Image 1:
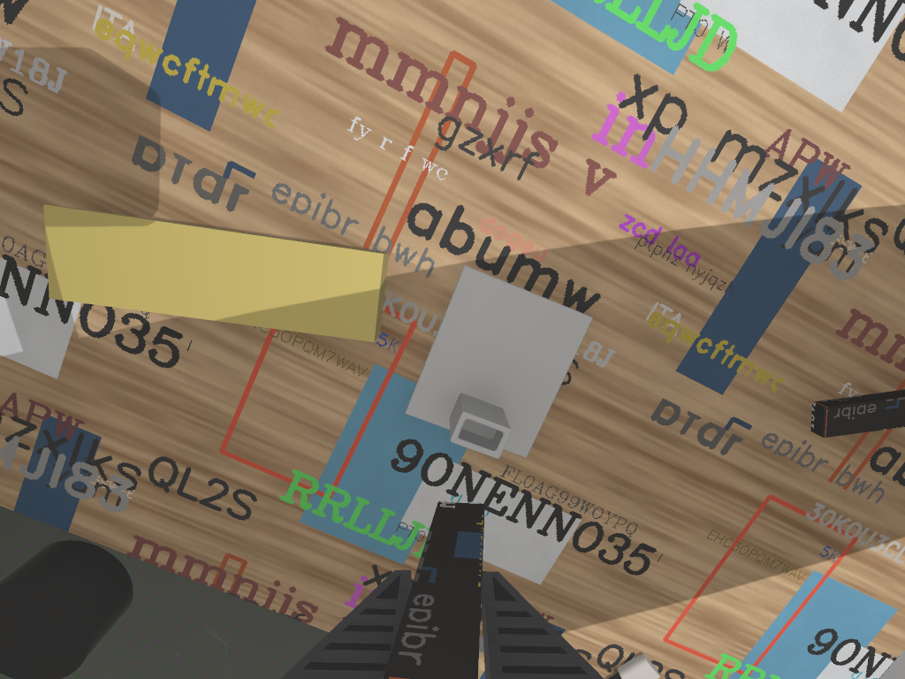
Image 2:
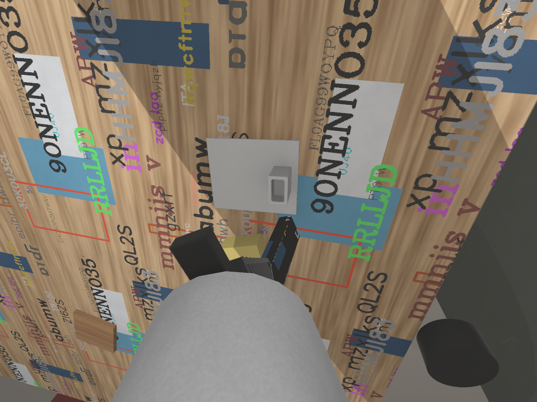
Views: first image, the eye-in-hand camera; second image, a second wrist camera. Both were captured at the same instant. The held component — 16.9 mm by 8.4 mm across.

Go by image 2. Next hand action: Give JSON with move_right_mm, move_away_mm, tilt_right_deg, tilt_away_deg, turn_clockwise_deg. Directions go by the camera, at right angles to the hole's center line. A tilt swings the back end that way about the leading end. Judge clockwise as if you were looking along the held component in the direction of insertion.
{"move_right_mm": -15.7, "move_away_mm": -1.9, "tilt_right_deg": 4, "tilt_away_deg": -12, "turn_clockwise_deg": 21}
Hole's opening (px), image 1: (481, 436)
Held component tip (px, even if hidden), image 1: (461, 513)
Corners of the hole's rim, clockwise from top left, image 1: (466, 419), (504, 433), (495, 452), (457, 438)
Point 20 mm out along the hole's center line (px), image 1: (485, 457)
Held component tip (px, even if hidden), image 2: (289, 226)
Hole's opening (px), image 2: (277, 191)
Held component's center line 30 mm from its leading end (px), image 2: (276, 261)
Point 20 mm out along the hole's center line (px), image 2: (272, 202)
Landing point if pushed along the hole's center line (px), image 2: (296, 199)
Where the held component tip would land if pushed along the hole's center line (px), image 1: (456, 459)

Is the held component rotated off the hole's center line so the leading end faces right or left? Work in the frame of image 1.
Right

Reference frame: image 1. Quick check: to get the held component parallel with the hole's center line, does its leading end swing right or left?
Left
